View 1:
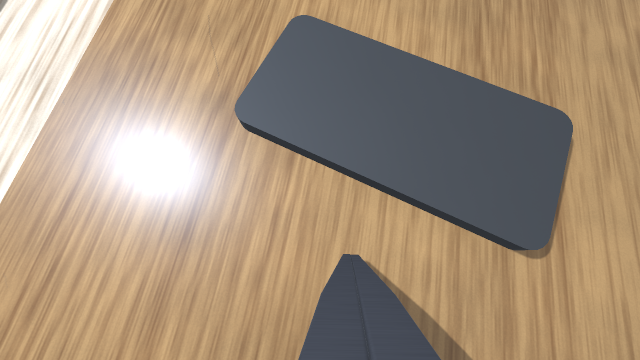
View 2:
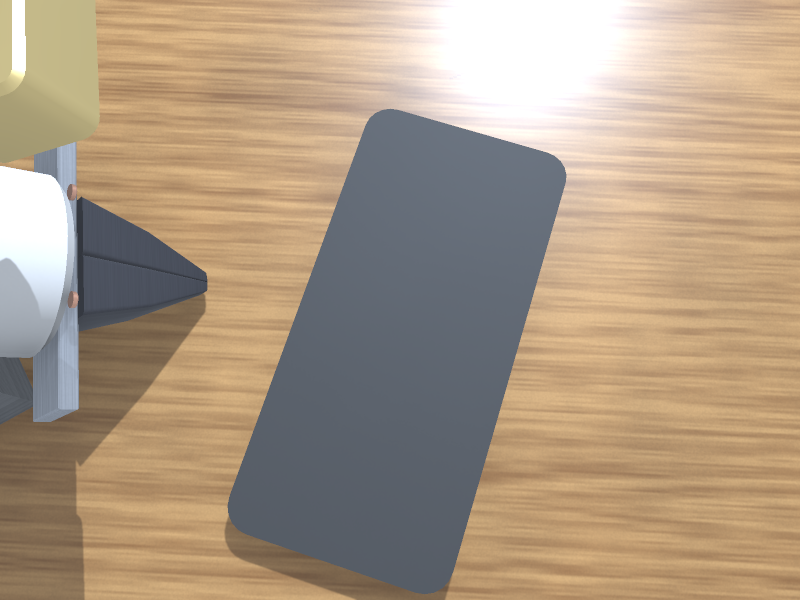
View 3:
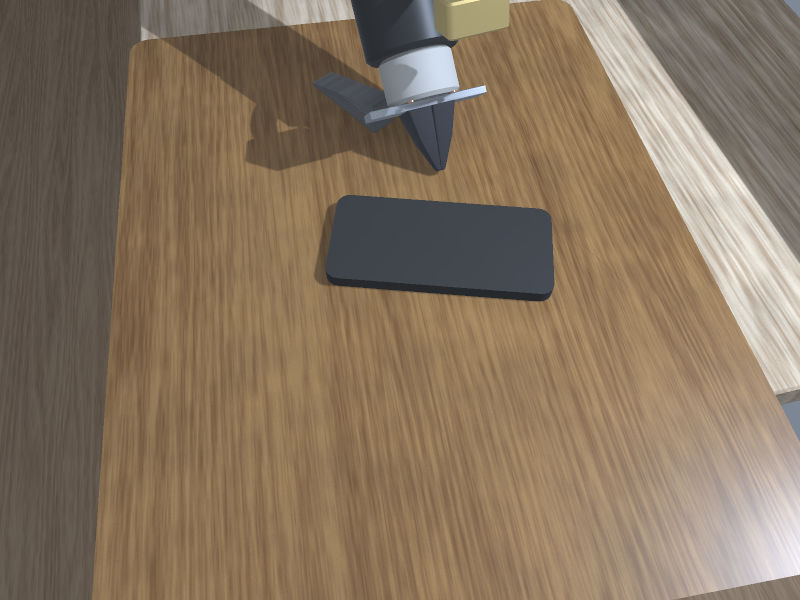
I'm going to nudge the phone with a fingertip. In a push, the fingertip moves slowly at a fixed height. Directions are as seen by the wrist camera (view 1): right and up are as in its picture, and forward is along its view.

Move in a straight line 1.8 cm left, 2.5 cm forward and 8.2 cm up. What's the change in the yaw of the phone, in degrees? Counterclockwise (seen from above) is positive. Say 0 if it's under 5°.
-22

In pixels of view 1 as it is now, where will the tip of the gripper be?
[312, 95]

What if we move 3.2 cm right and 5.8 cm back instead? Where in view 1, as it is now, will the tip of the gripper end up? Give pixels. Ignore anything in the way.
[522, 335]

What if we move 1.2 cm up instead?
[349, 231]
